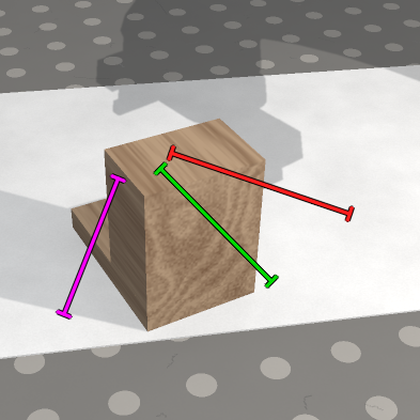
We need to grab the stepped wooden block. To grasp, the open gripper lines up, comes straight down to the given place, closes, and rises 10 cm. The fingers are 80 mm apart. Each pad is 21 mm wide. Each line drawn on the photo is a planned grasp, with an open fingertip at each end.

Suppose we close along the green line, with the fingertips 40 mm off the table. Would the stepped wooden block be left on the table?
No
